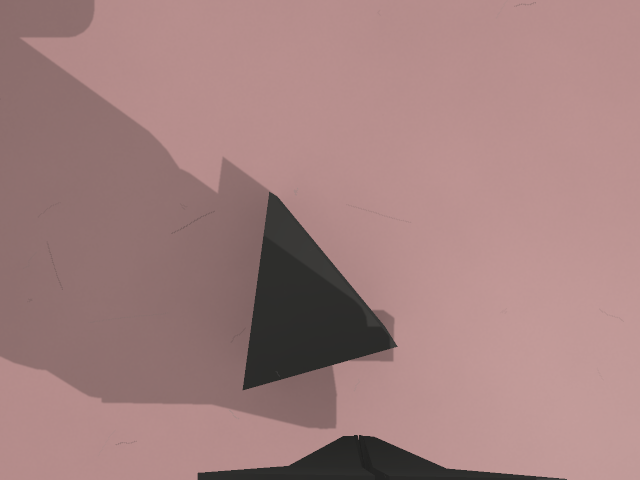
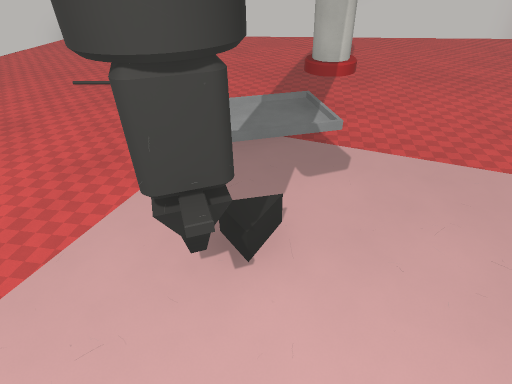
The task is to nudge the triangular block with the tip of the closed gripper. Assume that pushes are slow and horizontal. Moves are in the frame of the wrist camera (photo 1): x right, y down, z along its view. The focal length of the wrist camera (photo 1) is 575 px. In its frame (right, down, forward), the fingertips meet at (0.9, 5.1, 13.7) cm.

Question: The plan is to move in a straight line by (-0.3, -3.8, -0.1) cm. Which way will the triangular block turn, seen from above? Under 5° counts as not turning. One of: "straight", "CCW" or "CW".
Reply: CCW

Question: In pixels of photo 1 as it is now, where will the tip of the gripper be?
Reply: (343, 296)

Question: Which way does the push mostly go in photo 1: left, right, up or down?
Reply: up

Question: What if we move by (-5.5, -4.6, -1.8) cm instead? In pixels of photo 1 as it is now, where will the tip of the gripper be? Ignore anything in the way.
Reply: (98, 261)

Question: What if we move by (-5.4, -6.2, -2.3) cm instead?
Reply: (89, 181)
